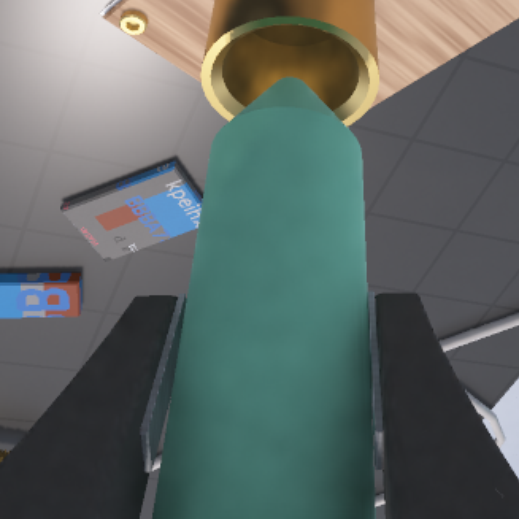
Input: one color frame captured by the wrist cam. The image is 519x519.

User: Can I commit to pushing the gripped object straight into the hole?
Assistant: Yes. It's lined up and straight, so push it straight in.

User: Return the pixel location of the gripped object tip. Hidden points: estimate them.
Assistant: [290, 88]

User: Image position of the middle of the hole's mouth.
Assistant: [290, 82]

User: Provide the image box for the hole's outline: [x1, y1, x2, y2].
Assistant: [221, 32, 359, 127]

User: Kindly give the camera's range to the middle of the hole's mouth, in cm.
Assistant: 15.2 cm

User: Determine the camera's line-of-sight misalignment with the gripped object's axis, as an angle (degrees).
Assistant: 48°

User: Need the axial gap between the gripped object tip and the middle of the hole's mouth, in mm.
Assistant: 1.7 mm

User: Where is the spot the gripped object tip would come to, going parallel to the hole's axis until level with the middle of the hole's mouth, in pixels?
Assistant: [290, 82]

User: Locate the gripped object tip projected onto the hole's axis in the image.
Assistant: [289, 88]
